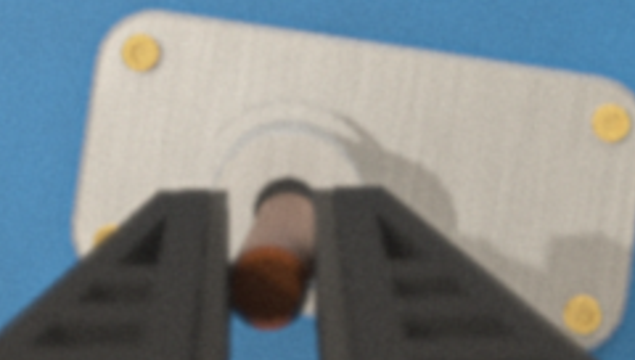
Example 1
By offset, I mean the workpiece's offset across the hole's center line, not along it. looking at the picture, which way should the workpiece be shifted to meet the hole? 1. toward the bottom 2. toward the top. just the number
2
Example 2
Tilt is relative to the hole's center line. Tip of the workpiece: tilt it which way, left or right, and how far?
3° to the left
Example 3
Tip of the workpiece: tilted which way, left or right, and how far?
3° to the right
